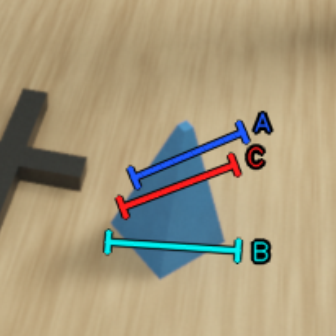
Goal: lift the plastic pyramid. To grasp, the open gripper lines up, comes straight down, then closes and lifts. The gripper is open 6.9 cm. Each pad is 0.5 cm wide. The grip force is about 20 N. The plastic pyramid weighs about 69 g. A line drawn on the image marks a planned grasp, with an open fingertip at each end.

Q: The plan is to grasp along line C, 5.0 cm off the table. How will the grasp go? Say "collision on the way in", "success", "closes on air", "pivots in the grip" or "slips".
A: success
